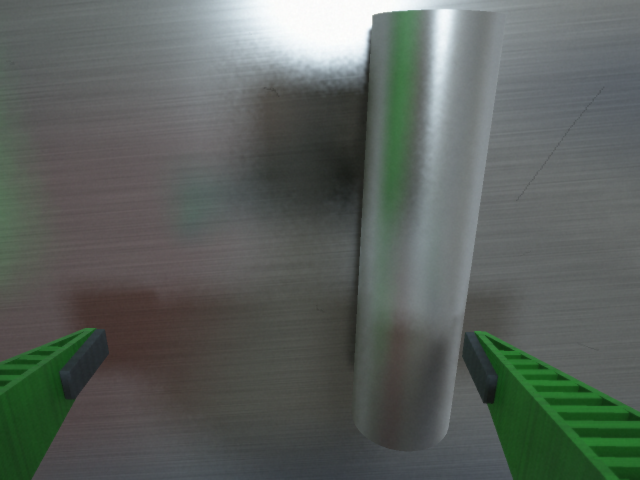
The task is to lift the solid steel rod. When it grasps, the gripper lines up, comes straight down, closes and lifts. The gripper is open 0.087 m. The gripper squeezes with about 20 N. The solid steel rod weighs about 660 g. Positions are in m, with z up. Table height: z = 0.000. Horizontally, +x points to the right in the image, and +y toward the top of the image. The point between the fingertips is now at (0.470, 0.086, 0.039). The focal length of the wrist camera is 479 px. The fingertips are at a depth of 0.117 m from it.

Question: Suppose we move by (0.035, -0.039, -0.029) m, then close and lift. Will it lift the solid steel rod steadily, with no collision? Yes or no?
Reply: No

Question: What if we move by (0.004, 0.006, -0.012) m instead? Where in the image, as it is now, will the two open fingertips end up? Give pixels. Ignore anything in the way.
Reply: (140, 294) and (469, 297)

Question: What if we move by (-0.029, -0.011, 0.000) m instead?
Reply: (1, 376) and (343, 380)

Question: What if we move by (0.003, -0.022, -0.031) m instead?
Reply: (170, 347) and (440, 349)

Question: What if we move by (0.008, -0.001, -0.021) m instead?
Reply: (166, 304) and (471, 306)

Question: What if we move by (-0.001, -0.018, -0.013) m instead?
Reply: (135, 368) and (441, 371)
